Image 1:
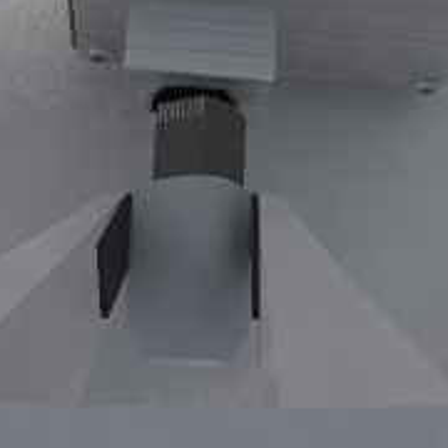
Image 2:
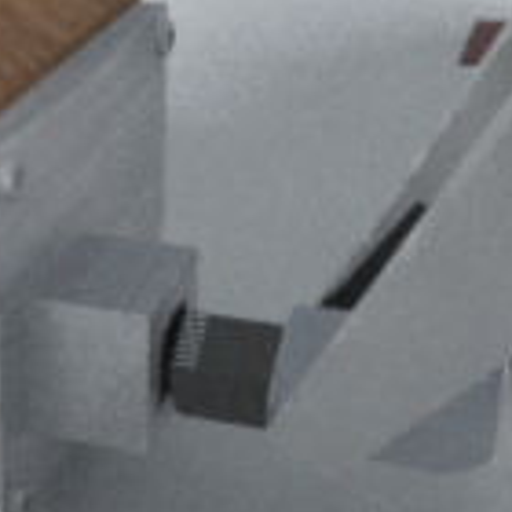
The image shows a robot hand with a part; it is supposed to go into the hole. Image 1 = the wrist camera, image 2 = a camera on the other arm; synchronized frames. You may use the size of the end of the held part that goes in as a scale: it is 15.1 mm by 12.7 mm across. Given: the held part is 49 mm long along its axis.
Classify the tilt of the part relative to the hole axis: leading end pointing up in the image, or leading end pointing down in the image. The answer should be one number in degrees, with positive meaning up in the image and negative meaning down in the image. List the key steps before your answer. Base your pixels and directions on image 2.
Leading end at [182, 356]
30 mm back along its center line: [370, 387]
If it were straight, that would be at [370, 387]
The difference has a component of 0.0 px down in the image
At about 6.4 px/mm, that's 0.0 / 6.4 = 0.0 mm
Its back end leans asin(0.0 / 30) = 0° that way
So: 0

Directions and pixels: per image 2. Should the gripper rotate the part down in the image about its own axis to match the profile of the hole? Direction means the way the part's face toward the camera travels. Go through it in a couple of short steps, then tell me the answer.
Across its leading end, its midline runs from [170, 396] to [193, 317]
Matched to the hole, that would run from [169, 377] to [195, 336]
So it's rolled about 34° down in the image
So: No

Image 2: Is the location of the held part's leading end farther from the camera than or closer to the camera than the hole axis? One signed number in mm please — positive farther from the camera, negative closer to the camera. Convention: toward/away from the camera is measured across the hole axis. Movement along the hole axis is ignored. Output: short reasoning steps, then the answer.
Image 2: leading end at [182, 356], hole at [174, 349]
Image 1: leading end at [197, 110], hole at [192, 101]
Let g be the gap along the axis, d the offset away from image 2's camera, and s the offset downward in image 2
s ≈ 1.0 mm
In image 2 it looks 1.5 mm out along the axis: 0.97 g + 0.24 d = 1.5
In image 1 it looks 1.0 mm across the axis (right is positive): 0.84 d - 0.54 s = 1.0
Solving: g = 1.1 mm, d = 1.8 mm
So: 1.8

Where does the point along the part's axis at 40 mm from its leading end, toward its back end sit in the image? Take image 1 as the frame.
[186, 314]

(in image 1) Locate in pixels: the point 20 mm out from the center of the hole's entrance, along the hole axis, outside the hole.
[187, 200]

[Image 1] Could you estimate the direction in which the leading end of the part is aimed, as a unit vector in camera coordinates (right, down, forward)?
[0.03, -0.96, 0.29]

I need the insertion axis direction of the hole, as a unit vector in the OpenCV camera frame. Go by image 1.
[0.03, -0.96, 0.29]

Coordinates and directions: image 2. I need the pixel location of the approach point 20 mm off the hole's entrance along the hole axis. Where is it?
[297, 368]

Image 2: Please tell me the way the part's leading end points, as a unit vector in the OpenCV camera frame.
[-0.89, -0.14, 0.43]

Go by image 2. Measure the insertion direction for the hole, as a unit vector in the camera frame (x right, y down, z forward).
[-0.89, -0.14, 0.43]

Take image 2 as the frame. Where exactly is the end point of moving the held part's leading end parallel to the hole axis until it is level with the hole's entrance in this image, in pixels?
[176, 355]

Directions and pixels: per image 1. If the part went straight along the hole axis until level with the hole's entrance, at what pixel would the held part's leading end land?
[197, 105]

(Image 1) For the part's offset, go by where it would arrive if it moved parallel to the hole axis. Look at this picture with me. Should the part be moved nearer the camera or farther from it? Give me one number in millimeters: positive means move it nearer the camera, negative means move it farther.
+1.9 mm

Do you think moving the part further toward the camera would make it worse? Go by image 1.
No
